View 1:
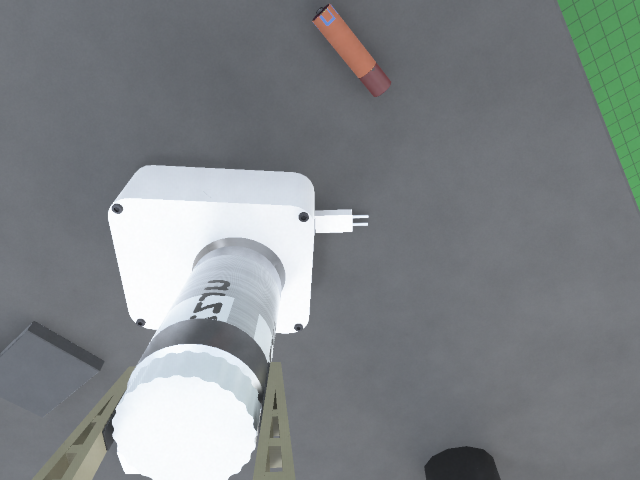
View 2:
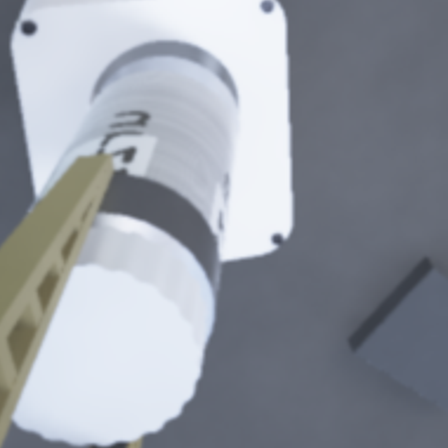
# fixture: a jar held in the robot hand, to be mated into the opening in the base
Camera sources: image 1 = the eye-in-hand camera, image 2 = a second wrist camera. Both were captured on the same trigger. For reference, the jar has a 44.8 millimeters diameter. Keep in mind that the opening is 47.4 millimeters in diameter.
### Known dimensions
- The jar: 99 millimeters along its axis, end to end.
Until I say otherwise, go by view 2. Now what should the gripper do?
Tilt the jar's tail end 13 degrees right, pivoting on its leading end. Then guide it straight in.
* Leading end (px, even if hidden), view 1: x=236, y=286
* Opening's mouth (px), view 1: x=239, y=276
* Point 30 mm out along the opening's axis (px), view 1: x=230, y=316
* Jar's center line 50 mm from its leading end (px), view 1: x=216, y=343
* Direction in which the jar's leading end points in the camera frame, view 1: [-0.03, -0.35, 0.94]
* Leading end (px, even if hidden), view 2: x=167, y=121
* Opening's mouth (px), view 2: x=166, y=110
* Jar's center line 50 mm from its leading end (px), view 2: x=136, y=212
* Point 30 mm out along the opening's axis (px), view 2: x=173, y=152
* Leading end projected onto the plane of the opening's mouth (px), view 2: x=166, y=110
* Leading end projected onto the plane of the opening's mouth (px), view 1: x=238, y=275
